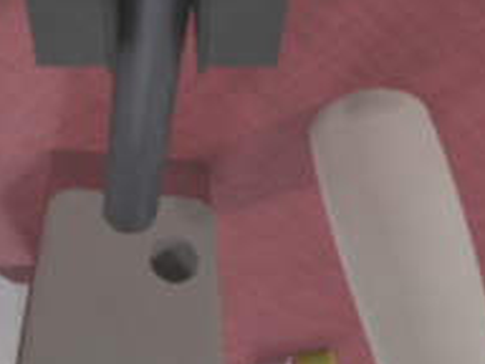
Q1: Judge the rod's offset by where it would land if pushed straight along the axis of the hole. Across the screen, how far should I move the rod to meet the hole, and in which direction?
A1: 12.8 mm to the right
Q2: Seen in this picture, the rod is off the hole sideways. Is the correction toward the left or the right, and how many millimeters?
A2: Toward the right, 12.8 mm
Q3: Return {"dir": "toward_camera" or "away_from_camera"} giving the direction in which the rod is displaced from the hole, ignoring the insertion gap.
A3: {"dir": "toward_camera"}
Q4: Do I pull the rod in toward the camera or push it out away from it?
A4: Push it out away from the camera, 3.6 mm.
